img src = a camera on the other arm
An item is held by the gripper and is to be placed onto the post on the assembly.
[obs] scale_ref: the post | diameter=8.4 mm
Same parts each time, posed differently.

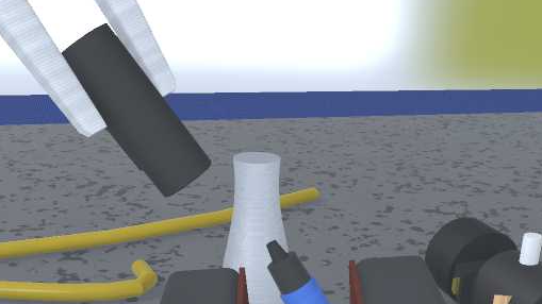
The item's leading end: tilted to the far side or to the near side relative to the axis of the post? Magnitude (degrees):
far side, 2.8°
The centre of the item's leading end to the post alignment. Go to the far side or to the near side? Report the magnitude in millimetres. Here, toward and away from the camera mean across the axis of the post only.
far side, 4 mm
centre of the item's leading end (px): (188, 180)

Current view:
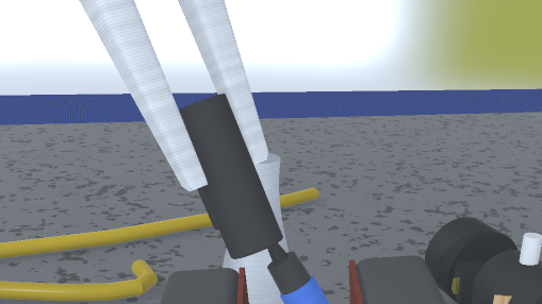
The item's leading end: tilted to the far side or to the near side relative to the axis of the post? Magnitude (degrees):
near side, 4.0°
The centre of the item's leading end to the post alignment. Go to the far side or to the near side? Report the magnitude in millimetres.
far side, 3 mm
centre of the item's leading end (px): (257, 248)

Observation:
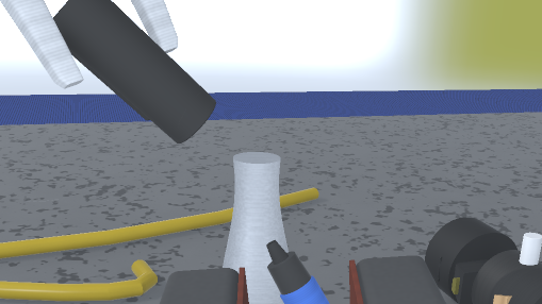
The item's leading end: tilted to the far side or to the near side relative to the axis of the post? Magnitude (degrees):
far side, 12.4°
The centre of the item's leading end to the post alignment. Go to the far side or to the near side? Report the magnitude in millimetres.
near side, 2 mm
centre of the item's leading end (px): (196, 122)

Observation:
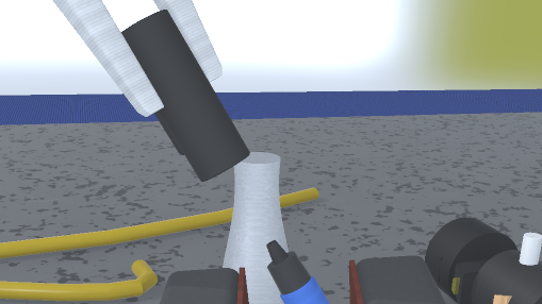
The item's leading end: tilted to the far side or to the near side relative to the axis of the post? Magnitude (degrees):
0.0°
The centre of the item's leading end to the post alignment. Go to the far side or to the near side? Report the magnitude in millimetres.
0 mm
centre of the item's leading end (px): (226, 167)
